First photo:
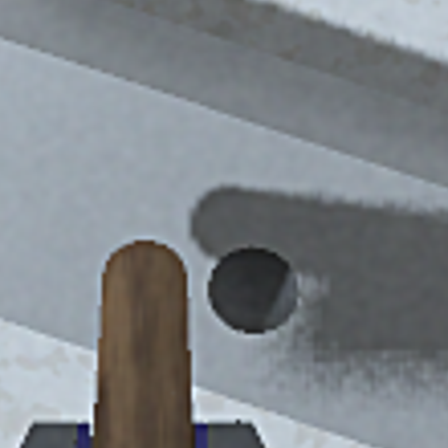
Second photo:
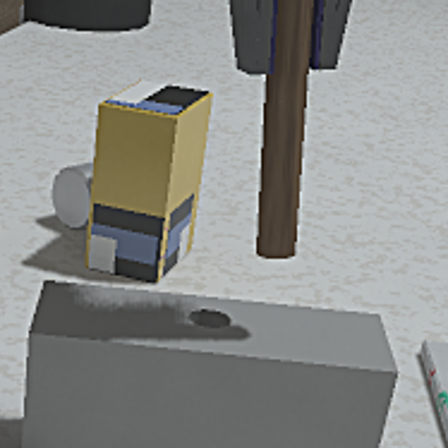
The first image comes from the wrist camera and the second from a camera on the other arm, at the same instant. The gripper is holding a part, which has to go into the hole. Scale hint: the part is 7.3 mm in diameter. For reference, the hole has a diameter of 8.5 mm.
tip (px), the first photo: (144, 279)
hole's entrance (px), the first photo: (253, 290)
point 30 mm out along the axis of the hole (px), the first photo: (239, 406)
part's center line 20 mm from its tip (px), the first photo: (143, 379)
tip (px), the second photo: (275, 253)
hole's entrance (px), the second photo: (209, 318)
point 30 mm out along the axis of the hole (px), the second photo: (232, 170)
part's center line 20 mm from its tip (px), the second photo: (282, 145)
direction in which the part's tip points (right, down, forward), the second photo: [0.04, 0.88, 0.47]
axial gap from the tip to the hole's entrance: 16.0 mm
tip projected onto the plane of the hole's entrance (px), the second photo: (261, 330)
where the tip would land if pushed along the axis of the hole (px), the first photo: (159, 227)
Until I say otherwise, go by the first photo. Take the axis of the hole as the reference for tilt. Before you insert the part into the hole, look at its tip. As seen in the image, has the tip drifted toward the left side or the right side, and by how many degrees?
The left side, 6 degrees
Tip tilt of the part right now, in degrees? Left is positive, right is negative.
+6°
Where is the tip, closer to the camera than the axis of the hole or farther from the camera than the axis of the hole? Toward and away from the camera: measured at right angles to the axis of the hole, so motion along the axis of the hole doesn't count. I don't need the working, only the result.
closer
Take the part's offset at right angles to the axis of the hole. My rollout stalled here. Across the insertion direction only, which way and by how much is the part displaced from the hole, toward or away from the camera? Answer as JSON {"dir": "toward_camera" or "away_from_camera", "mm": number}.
{"dir": "toward_camera", "mm": 4.2}
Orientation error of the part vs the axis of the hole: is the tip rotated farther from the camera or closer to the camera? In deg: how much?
4 deg closer
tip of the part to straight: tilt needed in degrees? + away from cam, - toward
+4°
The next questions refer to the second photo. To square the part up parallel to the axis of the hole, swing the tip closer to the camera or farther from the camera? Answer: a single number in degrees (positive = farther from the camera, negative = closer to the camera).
3
